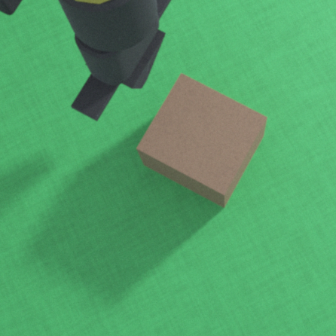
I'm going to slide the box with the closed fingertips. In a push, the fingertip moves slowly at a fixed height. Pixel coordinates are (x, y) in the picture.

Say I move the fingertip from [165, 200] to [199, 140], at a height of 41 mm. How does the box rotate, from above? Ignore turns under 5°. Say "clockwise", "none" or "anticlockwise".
none
